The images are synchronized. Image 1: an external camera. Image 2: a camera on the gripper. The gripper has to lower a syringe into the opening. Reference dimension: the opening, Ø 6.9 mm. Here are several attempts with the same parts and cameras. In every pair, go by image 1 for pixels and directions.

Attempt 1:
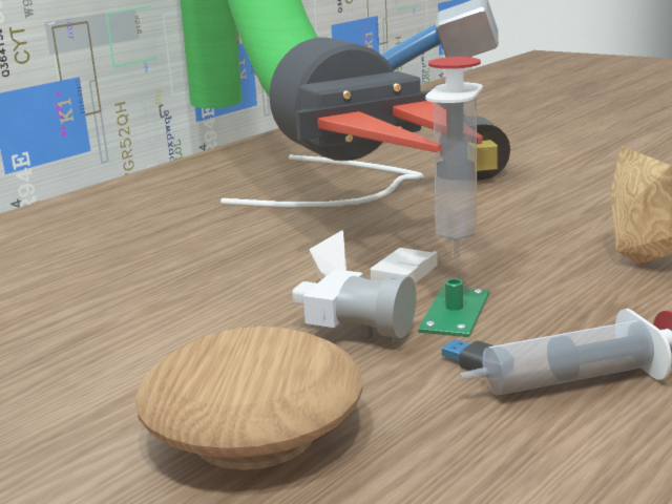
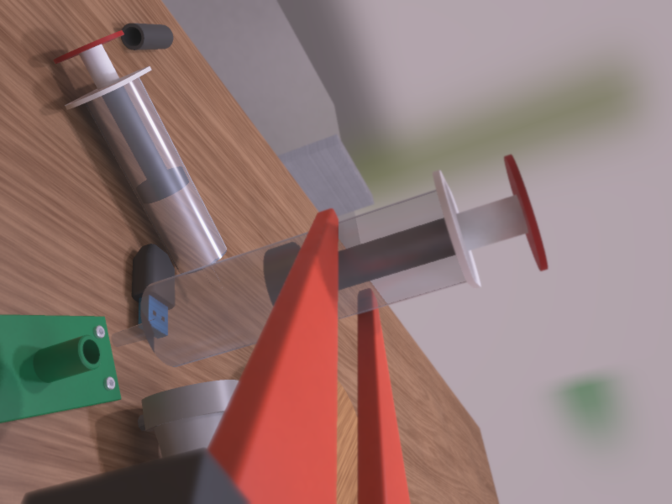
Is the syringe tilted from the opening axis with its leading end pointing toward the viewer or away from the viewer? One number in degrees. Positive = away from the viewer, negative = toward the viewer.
0

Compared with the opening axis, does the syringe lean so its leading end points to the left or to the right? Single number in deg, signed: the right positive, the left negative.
0

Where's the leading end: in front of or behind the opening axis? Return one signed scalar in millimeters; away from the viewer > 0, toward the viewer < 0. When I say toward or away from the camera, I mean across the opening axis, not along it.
+5
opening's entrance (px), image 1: x=454, y=281
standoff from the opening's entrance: 12 mm

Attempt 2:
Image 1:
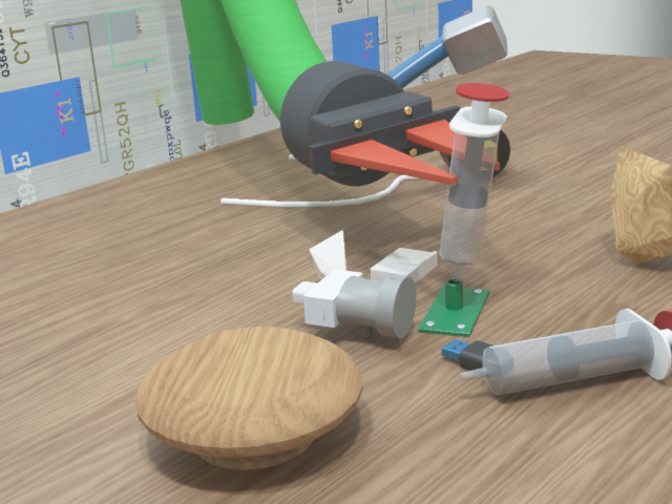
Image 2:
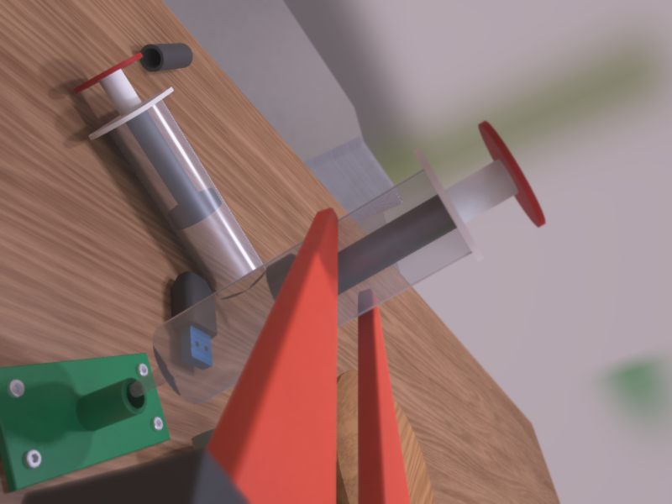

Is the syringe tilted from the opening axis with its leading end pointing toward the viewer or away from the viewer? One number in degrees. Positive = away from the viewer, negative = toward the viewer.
+5

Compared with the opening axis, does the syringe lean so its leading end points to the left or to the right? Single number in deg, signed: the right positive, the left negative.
-7

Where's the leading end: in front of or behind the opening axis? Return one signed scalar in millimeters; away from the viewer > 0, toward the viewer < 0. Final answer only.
0
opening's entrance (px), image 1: x=454, y=281
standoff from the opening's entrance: 0 mm

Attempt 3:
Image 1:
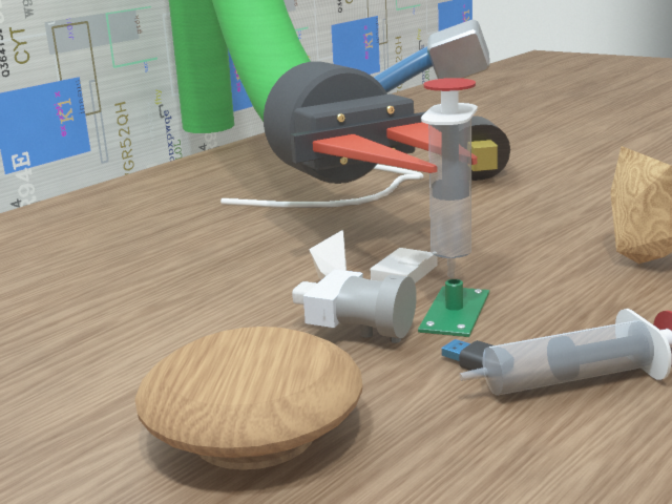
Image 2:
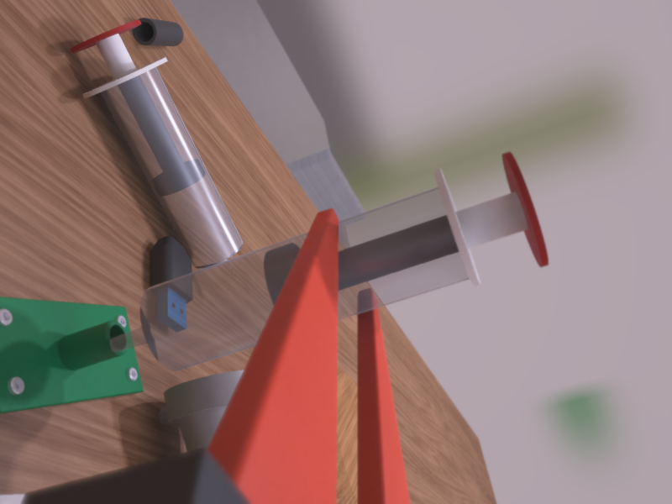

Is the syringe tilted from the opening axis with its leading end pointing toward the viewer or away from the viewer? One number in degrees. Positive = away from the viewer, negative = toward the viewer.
0

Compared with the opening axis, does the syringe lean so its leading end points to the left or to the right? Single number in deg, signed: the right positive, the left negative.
0

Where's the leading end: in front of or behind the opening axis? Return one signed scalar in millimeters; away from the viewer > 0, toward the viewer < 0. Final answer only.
+5
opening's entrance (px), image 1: x=454, y=281
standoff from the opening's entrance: 1 mm
